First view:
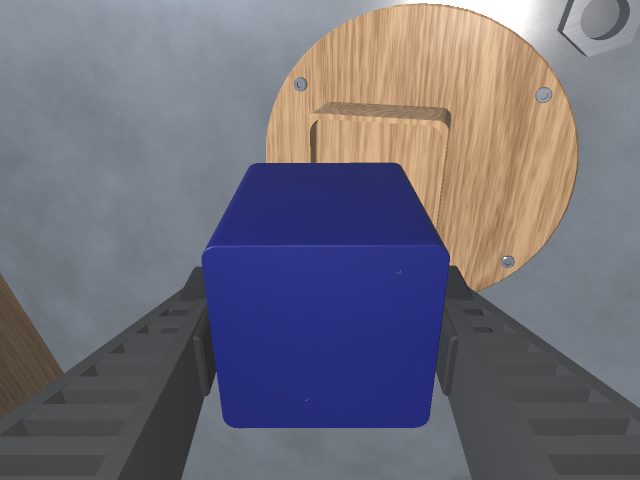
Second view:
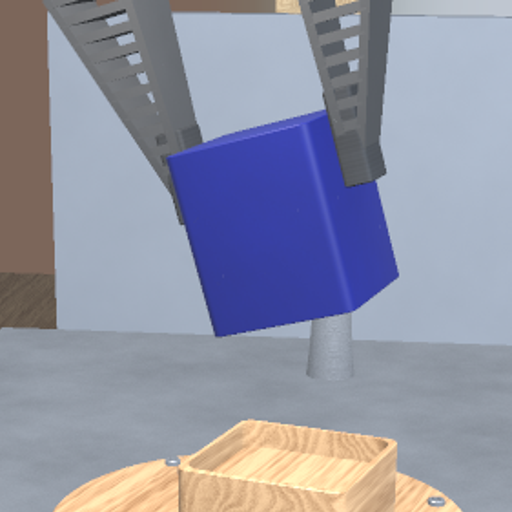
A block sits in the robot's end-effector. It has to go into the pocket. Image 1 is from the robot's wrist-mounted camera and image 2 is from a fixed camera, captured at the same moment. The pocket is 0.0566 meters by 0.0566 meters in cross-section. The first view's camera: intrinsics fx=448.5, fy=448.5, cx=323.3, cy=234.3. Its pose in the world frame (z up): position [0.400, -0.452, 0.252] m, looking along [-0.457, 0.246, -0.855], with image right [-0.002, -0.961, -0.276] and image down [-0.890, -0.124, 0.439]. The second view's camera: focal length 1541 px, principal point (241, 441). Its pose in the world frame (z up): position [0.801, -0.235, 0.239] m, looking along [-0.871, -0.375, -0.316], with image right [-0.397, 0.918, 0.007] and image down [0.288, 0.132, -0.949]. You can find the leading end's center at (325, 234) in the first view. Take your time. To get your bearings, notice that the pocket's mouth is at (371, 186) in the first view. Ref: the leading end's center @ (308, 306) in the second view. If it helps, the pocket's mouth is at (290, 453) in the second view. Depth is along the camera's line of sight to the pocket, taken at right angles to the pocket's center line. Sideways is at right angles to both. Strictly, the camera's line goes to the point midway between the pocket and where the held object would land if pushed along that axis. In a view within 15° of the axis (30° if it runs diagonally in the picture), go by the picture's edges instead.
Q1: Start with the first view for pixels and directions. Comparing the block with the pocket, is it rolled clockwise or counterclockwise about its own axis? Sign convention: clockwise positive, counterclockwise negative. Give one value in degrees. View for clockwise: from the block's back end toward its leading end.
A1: 0

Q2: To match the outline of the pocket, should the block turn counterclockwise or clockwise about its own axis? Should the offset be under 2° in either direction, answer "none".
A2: none

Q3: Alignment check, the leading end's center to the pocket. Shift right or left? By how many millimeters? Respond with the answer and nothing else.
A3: right, 6.1 mm

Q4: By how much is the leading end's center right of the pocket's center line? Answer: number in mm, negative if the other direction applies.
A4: -6.1

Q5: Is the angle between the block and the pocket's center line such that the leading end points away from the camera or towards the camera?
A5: away

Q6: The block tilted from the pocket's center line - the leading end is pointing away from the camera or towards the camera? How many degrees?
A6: away, 9°

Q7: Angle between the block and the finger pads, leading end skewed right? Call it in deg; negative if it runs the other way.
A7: 0

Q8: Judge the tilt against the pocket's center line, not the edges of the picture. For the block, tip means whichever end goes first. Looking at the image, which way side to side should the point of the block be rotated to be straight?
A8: Right

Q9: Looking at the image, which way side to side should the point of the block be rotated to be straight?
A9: Right
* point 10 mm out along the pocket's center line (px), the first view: (367, 194)
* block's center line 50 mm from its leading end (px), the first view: (325, 320)
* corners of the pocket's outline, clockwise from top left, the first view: (309, 118), (444, 126), (429, 249), (311, 234)
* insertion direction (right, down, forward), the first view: [0.28, -0.44, 0.85]
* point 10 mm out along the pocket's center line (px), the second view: (290, 426)
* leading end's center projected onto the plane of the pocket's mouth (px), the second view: (305, 456)
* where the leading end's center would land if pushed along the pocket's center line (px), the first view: (357, 182)

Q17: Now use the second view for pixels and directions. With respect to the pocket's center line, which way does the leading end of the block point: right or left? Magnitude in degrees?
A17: right, 16°
